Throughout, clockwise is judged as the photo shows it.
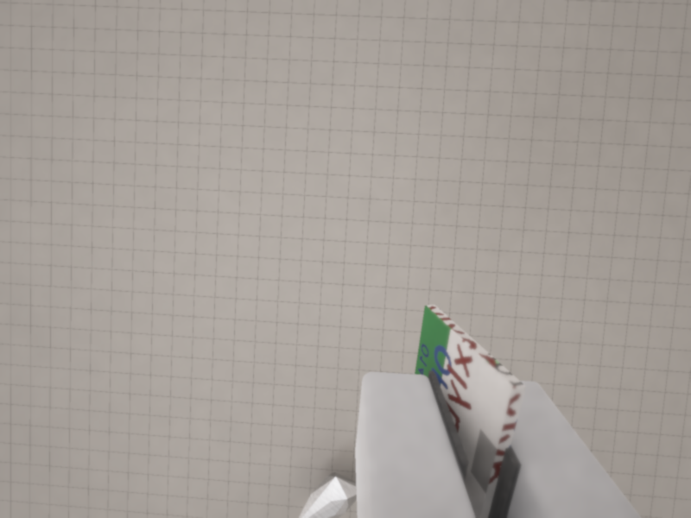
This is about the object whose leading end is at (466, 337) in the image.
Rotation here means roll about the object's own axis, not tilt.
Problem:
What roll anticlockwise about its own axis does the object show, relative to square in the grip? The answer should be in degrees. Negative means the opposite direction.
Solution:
16
